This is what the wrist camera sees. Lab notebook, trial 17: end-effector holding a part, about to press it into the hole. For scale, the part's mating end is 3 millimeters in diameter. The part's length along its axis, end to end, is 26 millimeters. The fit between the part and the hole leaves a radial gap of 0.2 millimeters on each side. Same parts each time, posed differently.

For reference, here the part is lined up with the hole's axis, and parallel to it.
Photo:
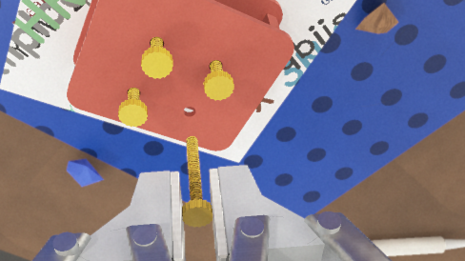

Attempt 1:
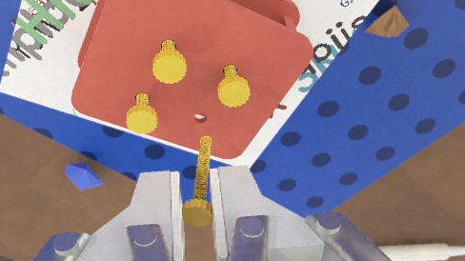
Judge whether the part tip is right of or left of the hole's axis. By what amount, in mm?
0.9 mm right

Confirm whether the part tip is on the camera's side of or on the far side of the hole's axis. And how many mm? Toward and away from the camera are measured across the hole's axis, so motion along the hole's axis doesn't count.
3.6 mm to the far side
